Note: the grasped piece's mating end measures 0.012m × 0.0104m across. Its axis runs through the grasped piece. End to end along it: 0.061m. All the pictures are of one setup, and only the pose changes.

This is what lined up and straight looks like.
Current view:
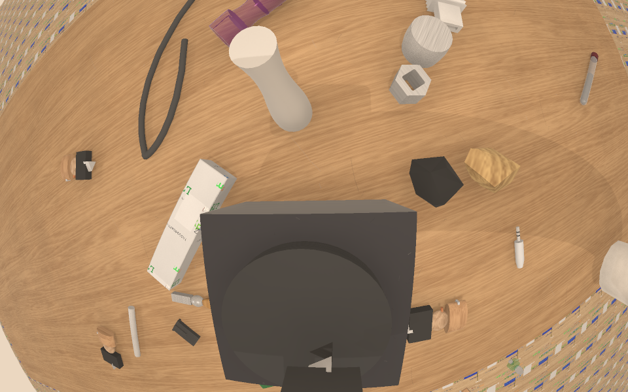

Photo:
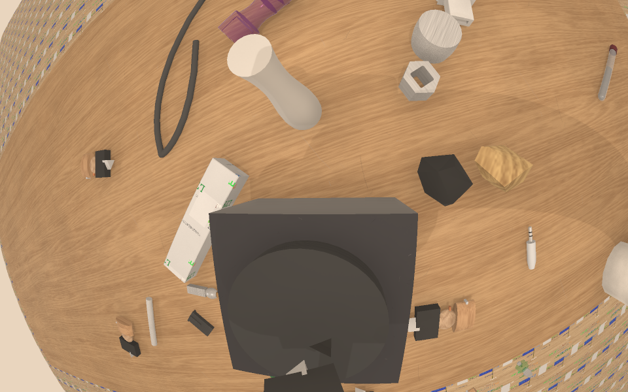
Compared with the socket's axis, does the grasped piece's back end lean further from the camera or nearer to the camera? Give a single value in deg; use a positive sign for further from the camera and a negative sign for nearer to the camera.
-9
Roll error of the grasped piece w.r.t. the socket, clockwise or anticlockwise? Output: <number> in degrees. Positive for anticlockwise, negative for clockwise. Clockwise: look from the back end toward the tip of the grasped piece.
12
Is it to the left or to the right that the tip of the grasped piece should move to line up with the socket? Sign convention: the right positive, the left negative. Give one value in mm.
8.2

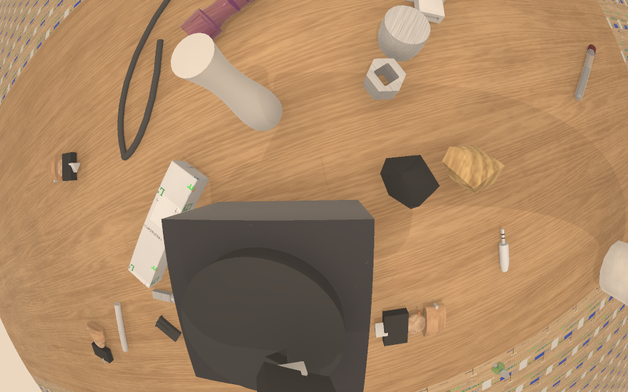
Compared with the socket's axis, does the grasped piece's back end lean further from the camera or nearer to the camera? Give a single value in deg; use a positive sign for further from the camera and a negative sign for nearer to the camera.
-8
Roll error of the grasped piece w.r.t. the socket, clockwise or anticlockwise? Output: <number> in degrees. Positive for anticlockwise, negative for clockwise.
-26
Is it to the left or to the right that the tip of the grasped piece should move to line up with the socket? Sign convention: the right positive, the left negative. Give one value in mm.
-6.6

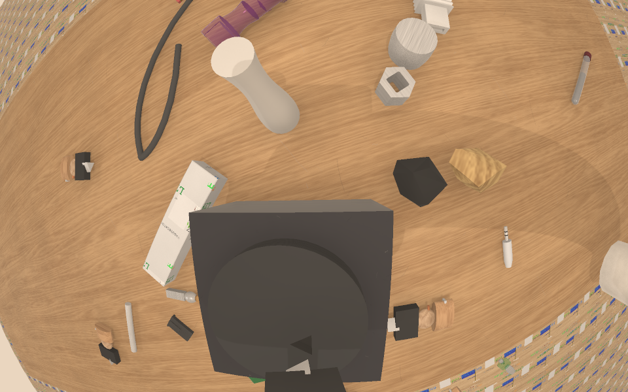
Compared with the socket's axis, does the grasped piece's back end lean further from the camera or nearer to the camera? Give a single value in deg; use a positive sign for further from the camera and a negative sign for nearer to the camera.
-5
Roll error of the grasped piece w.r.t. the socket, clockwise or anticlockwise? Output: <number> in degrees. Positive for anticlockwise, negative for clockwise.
0
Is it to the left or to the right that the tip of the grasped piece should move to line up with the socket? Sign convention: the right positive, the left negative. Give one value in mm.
-0.4

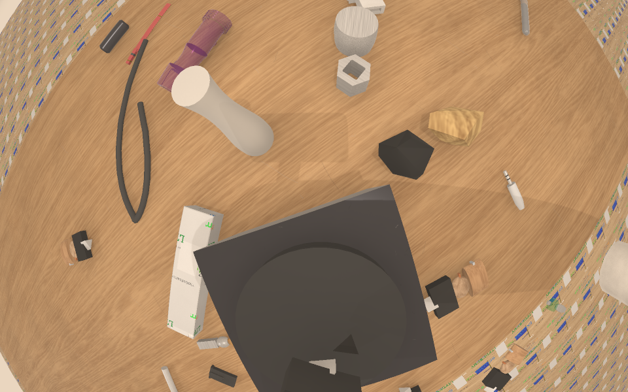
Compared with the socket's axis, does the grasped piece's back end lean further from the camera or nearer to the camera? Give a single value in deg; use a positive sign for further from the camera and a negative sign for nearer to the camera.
4
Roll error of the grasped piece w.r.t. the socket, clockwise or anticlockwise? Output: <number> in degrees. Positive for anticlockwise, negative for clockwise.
-41
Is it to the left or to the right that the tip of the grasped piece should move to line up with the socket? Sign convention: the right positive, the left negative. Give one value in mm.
11.6
